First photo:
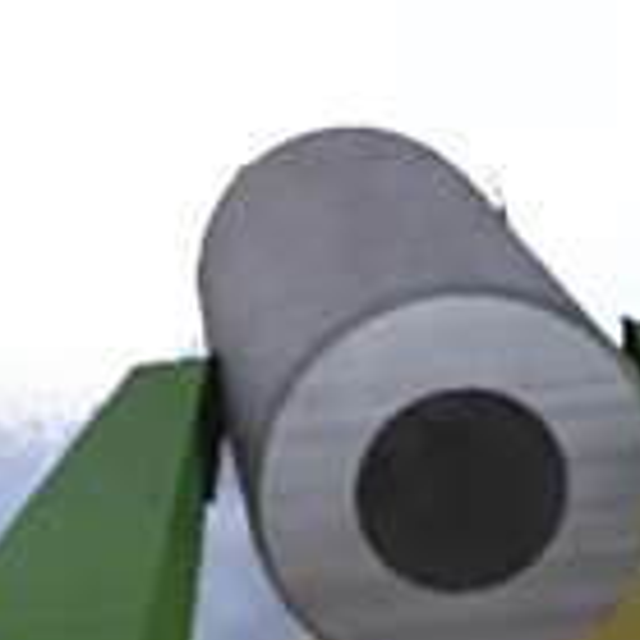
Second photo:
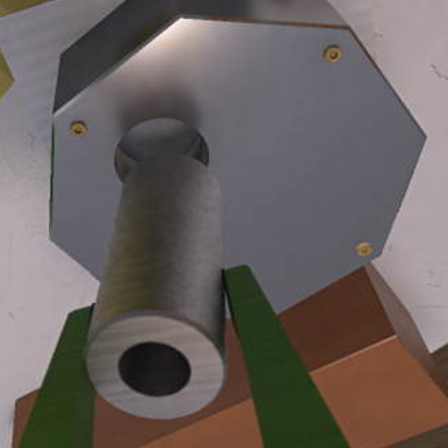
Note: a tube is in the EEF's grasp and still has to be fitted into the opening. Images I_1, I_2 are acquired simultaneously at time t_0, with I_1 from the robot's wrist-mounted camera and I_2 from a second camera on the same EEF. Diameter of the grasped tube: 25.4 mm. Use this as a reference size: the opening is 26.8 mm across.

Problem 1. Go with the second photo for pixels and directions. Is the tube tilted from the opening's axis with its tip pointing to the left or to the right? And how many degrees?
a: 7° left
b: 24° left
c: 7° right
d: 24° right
c

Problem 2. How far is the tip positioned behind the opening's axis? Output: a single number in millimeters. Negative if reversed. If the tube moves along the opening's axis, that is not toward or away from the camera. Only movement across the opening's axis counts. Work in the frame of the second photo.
-1

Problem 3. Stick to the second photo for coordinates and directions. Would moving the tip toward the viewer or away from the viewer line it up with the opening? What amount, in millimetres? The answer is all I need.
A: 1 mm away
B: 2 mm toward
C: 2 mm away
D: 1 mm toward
A

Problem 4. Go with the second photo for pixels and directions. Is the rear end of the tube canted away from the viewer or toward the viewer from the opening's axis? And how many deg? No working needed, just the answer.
Toward, 7°

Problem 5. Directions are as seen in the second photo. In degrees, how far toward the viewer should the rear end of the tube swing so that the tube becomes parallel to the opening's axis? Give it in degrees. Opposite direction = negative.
-7
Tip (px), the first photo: (350, 276)
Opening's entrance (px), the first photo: (363, 250)
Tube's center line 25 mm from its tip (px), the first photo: (389, 351)
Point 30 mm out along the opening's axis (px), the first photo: (363, 282)
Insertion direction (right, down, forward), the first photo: [-0.06, -0.15, 0.99]
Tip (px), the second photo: (171, 197)
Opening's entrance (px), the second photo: (161, 160)
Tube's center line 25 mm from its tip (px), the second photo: (165, 255)
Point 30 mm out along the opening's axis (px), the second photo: (171, 227)
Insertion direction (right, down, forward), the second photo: [-0.03, -0.53, 0.85]
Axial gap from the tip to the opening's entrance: 19 mm
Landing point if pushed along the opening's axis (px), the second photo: (164, 157)
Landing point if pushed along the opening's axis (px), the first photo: (351, 256)

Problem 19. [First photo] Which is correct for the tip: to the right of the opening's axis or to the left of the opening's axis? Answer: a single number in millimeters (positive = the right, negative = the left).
-1

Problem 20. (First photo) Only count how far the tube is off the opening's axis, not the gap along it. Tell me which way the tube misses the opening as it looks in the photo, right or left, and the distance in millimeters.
Left, 1 millimeter
